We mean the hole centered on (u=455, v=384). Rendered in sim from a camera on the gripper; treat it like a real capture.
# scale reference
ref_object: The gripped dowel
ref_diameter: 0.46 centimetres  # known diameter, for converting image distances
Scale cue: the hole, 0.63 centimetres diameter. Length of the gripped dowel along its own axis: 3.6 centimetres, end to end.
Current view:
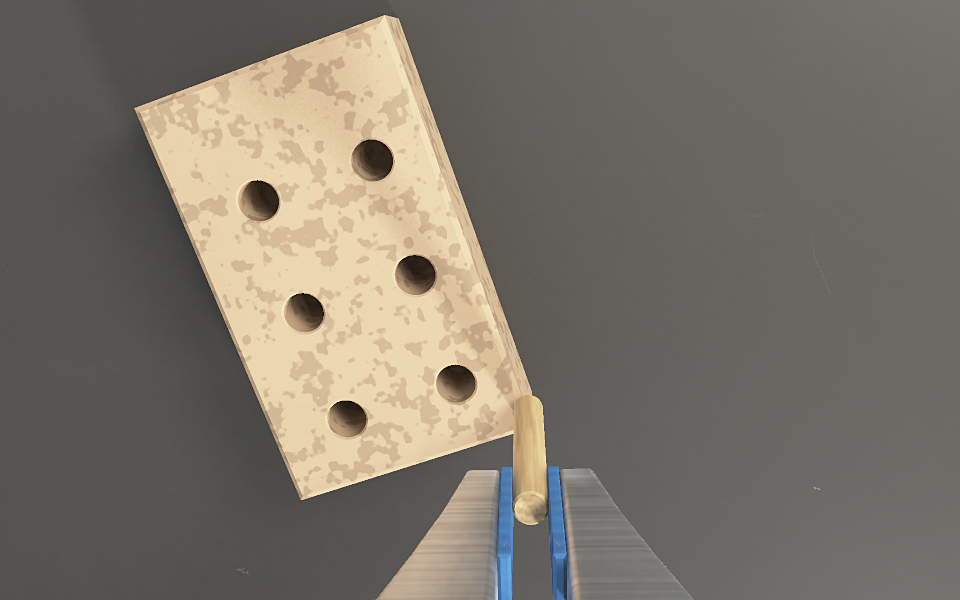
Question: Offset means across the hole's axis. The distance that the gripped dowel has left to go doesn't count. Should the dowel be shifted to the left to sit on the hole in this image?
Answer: Yes
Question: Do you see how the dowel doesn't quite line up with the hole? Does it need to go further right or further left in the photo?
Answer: It needs to go further left.
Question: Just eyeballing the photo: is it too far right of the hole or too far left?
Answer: It's too far right.
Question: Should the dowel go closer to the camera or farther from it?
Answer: Closer
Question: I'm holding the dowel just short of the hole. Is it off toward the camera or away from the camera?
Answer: It's off away from the camera.
